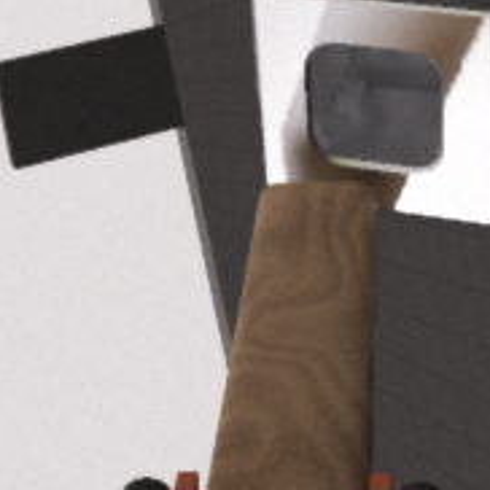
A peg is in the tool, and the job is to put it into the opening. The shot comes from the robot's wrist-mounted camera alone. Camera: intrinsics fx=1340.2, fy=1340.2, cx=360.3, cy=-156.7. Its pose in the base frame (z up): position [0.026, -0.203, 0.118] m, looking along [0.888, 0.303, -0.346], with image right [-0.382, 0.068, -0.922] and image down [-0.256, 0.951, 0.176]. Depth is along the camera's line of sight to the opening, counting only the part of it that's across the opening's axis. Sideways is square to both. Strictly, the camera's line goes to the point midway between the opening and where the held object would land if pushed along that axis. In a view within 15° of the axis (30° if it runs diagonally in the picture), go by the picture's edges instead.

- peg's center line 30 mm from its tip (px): [301, 407]
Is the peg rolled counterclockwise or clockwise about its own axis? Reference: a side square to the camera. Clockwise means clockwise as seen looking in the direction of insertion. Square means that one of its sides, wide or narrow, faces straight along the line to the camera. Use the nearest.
counterclockwise
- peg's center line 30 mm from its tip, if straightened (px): [222, 436]
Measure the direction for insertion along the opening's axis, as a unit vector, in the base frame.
[0.78, -0.07, -0.62]
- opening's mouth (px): [374, 109]
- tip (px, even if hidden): [318, 230]
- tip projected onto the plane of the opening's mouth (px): [327, 211]
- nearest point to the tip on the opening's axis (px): [366, 126]
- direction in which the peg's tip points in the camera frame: [0.02, -0.25, 0.97]
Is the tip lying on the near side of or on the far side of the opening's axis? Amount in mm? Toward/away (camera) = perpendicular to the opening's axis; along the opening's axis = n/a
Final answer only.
far side, 15.8 mm
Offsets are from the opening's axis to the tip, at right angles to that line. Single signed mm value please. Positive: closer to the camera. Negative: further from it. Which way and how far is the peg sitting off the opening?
-15.8
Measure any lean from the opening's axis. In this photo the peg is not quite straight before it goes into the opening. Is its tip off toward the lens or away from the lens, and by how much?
Away from the lens, 13°
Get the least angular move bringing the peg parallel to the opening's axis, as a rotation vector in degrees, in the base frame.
[-4, 15, -6]
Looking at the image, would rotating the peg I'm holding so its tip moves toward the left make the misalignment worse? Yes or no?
Yes
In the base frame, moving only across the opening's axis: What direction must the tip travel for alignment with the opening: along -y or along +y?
-y
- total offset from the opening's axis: 15.8 mm
